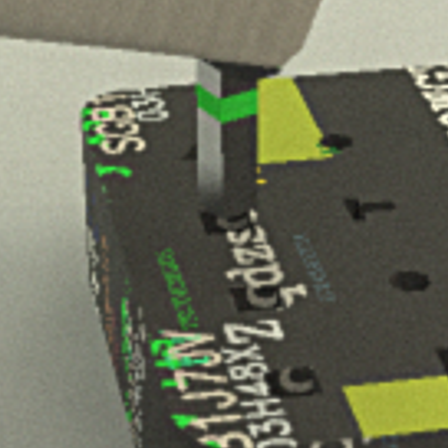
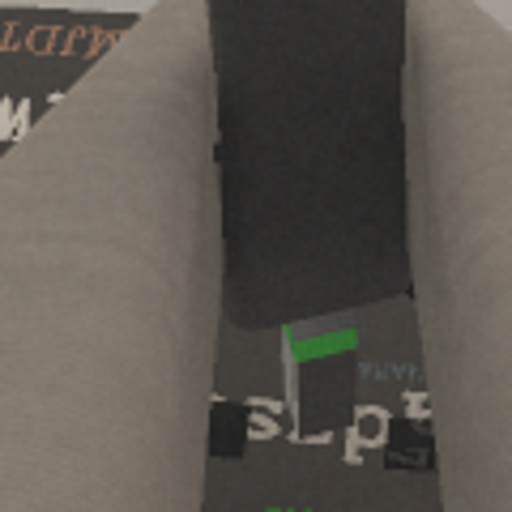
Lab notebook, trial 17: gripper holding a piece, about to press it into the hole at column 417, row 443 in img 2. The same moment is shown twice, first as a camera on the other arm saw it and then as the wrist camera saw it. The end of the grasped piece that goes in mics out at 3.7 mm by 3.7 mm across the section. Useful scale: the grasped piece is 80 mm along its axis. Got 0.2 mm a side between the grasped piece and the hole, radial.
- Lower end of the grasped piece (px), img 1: [228, 206]
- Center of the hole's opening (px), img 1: [257, 296]
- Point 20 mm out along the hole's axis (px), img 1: [258, 80]
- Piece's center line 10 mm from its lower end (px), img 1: [227, 100]
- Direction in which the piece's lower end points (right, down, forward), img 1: [-0.03, 0.82, 0.57]
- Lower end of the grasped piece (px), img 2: [319, 411]
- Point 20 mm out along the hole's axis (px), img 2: [428, 267]
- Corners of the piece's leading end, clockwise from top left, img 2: [284, 395], [339, 381], [355, 427], [299, 441]
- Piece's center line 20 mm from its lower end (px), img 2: [314, 219]
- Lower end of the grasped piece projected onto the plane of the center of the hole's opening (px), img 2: [320, 453]
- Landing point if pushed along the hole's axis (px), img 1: [229, 261]
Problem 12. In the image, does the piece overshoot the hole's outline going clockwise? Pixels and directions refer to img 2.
No.
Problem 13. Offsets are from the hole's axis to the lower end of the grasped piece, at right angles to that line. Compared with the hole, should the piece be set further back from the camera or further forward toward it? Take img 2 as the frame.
Further back
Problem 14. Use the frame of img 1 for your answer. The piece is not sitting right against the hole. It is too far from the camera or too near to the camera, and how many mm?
Too far from the camera, by 6.0 mm.
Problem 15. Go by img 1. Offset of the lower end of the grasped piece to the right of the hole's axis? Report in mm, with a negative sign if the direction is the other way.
-2.5
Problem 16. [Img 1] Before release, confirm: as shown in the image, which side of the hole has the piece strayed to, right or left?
Left
